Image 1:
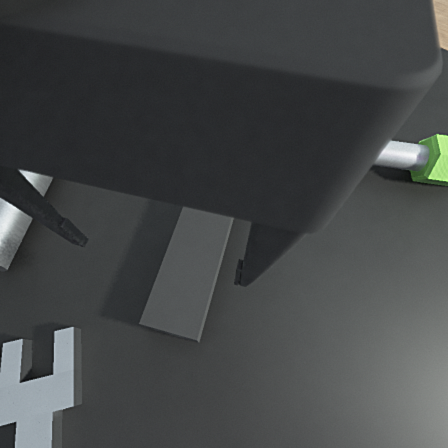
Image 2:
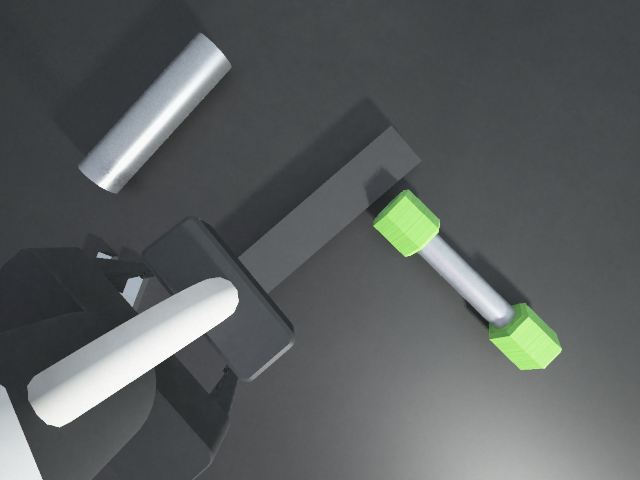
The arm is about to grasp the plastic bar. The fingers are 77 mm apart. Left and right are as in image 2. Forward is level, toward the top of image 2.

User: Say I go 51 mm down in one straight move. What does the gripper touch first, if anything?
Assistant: Nothing
